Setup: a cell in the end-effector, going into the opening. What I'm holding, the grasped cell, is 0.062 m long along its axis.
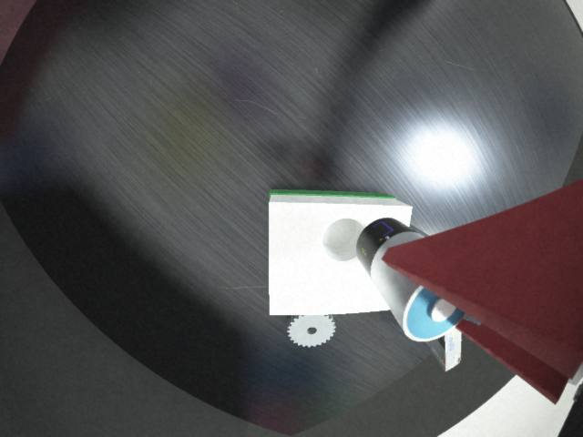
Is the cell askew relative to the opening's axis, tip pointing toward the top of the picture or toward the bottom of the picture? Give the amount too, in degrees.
0°
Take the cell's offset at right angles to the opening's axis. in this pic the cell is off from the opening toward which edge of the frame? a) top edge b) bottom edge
a
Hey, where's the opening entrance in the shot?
[345, 241]
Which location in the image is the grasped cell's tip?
[383, 245]
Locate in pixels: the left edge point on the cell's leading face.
[355, 246]
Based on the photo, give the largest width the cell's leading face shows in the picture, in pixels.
58
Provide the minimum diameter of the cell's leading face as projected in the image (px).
49
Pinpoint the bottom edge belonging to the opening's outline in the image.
[343, 262]
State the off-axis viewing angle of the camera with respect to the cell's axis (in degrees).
32
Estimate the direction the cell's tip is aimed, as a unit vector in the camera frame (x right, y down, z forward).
[-0.02, -0.26, 0.97]
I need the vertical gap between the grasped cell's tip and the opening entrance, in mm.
40.4
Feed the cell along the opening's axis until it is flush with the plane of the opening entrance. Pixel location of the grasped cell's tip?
[361, 224]
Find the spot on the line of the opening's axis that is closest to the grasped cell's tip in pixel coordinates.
[363, 266]
